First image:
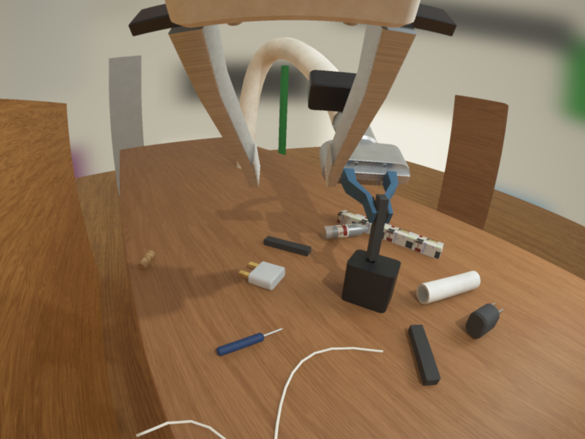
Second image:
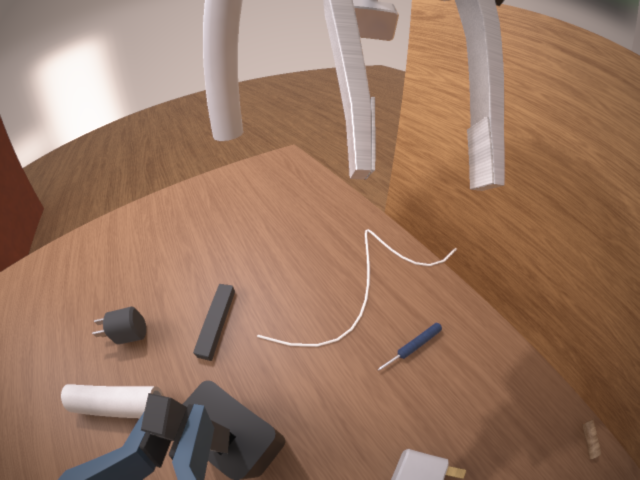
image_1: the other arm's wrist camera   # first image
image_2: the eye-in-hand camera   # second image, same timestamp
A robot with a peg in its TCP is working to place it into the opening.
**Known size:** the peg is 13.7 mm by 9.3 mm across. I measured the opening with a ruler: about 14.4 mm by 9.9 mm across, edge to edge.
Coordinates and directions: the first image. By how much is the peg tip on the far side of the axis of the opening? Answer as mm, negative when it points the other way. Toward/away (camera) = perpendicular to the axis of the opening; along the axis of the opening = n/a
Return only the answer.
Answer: -0.1
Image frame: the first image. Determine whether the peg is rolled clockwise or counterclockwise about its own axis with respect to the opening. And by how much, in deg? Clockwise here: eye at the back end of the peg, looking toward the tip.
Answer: 33 degrees counterclockwise
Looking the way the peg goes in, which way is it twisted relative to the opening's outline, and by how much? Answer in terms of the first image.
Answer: Counterclockwise, 33°
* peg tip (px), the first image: [371, 258]
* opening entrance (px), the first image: [371, 259]
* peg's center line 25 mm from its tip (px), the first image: [375, 237]
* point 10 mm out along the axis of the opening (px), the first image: [373, 251]
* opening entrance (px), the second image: [221, 440]
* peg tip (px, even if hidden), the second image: [220, 440]
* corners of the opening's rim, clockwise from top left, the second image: [222, 425], [236, 436], [220, 455], [207, 444]
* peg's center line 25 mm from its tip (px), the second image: [203, 434]
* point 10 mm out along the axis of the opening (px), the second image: [215, 438]
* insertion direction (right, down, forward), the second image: [0.00, 0.71, 0.70]
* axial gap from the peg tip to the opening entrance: 1.7 mm
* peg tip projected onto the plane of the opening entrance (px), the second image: [221, 440]
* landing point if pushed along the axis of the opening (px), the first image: [371, 259]
